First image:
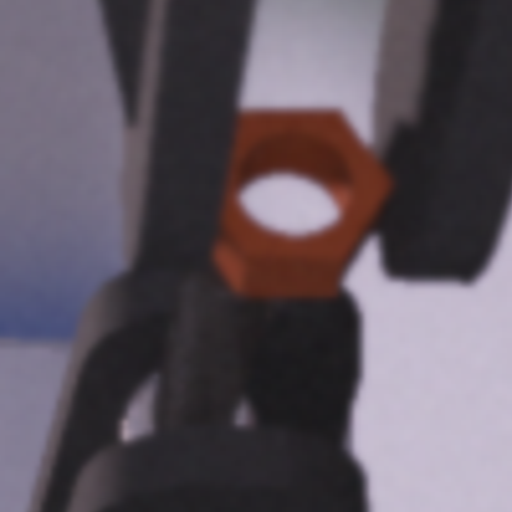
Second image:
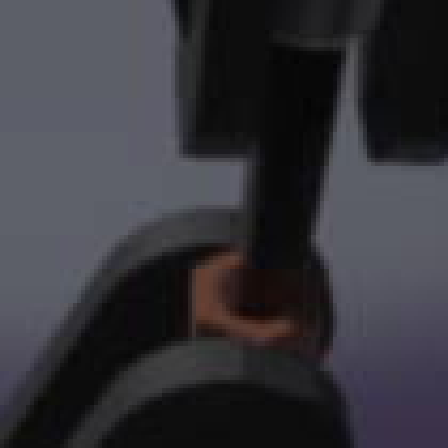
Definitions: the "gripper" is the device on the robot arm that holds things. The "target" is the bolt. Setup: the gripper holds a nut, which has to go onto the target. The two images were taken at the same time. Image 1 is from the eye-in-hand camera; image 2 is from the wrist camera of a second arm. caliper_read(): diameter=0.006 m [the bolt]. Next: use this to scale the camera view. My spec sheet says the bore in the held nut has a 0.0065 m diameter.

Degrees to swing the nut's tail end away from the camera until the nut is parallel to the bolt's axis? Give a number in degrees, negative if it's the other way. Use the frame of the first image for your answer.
4
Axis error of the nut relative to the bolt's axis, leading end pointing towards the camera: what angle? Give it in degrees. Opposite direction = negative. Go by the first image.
-4
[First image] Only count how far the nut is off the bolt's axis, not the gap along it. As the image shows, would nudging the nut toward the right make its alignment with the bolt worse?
Yes
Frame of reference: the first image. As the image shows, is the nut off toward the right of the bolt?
Yes
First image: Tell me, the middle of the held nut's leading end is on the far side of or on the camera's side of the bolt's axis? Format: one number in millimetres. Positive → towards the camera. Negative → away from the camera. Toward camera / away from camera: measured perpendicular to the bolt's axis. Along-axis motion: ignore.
-1.7
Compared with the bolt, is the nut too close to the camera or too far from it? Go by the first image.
Too far
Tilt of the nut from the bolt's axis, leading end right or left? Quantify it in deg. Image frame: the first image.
Right, 3 deg
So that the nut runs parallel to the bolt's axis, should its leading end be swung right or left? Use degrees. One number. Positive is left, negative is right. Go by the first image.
3
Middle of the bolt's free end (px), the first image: [236, 255]
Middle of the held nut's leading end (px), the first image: [285, 225]
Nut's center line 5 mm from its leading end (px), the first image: [294, 182]
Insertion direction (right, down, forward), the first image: [-0.04, 0.38, 0.92]
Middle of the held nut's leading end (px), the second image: [258, 291]
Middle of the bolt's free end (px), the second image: [272, 250]
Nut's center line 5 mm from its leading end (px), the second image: [254, 334]
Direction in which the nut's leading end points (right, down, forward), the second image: [-0.02, -0.64, -0.77]
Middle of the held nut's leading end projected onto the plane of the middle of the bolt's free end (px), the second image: [261, 273]
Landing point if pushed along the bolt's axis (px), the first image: [280, 241]
